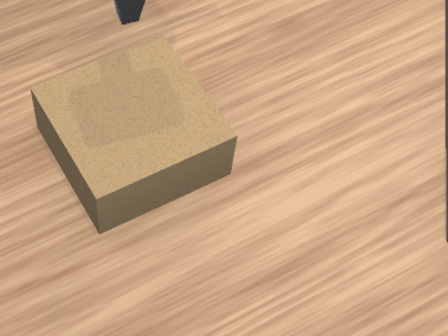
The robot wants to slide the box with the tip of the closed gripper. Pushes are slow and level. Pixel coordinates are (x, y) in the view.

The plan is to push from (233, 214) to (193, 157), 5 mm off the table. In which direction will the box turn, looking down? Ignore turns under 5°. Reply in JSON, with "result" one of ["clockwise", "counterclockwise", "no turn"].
{"result": "counterclockwise"}
